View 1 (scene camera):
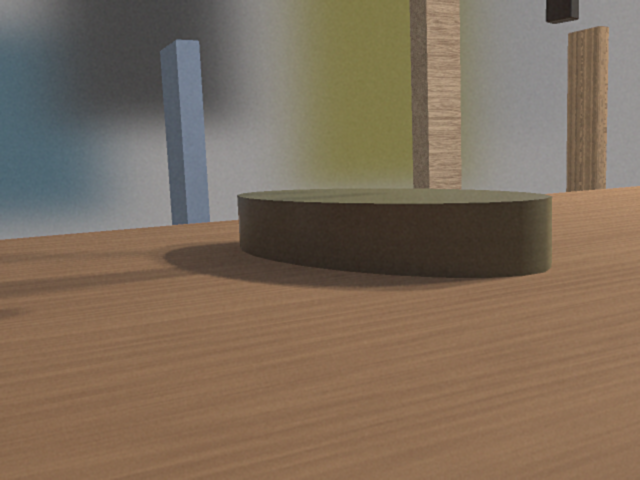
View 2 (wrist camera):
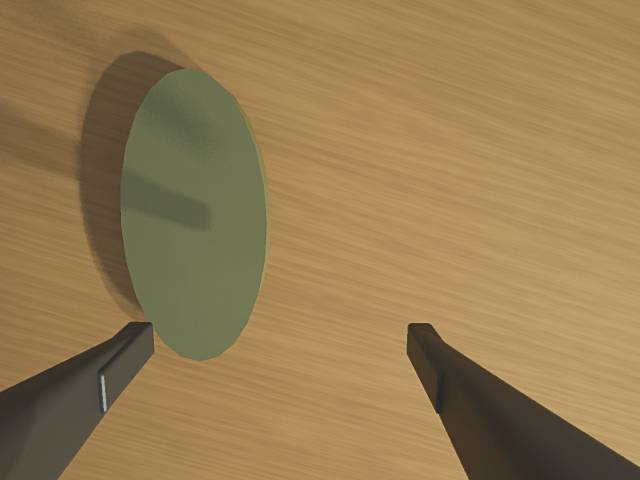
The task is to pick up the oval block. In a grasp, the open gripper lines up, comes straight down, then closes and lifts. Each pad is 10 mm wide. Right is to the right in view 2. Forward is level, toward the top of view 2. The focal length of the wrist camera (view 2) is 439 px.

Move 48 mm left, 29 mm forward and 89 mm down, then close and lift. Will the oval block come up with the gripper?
Yes.

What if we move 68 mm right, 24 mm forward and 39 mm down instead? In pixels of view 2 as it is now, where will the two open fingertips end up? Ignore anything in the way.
[336, 251] and [541, 252]

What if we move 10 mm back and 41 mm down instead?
[186, 323] and [386, 324]

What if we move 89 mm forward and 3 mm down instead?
[139, 82] and [414, 87]

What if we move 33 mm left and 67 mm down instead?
[135, 286] and [315, 287]

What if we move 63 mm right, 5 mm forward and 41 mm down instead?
[324, 291] and [523, 292]

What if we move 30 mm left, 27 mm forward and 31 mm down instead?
[104, 249] and [323, 251]

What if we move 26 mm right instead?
[226, 337] and [476, 338]
